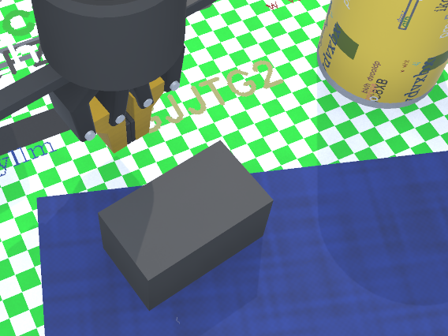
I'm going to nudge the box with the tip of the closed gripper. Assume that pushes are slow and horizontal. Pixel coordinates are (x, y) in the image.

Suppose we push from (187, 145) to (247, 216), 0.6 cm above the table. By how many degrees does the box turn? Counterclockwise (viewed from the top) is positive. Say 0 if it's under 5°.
-44
